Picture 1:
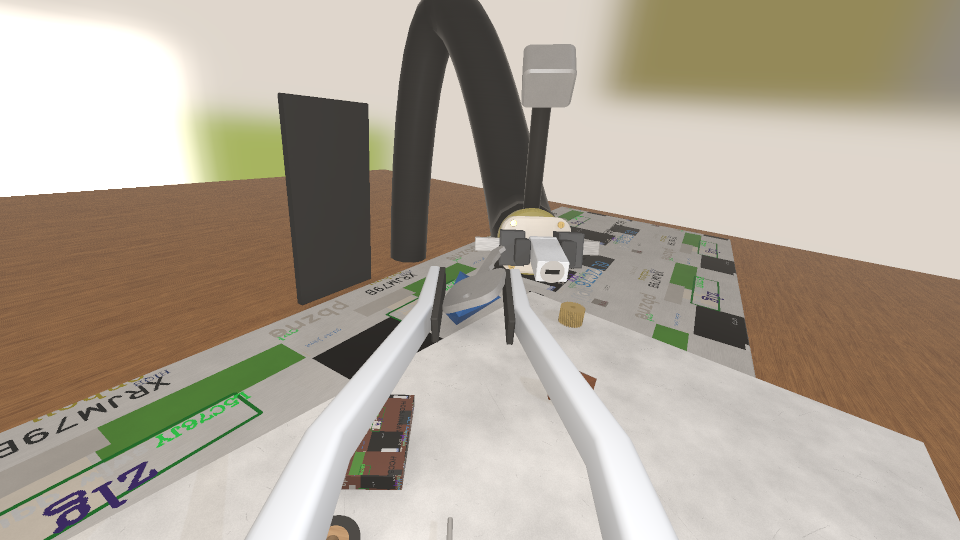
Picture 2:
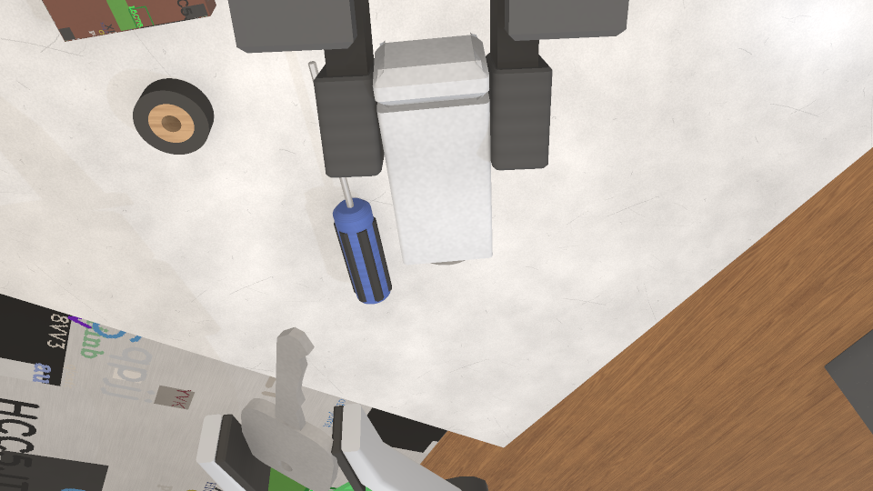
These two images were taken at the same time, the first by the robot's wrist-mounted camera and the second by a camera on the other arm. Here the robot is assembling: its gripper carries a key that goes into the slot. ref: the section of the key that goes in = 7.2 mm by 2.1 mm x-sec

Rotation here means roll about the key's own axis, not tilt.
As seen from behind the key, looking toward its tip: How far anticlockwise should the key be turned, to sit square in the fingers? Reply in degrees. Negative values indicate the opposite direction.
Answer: -27

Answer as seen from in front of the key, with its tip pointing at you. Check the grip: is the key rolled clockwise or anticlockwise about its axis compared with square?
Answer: Clockwise

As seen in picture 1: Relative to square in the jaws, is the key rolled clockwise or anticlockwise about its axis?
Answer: Anticlockwise

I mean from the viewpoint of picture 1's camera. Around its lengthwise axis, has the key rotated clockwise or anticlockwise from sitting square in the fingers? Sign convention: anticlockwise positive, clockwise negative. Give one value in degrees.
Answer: 27
